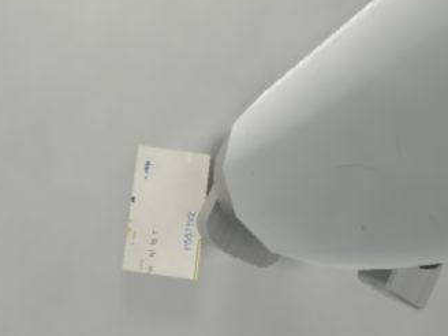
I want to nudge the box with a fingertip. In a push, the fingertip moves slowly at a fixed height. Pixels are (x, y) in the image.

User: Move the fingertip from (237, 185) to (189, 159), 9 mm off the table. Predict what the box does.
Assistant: It slides, and turns counterclockwise by about 20° (seen from above).

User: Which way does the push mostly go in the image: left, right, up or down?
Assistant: left
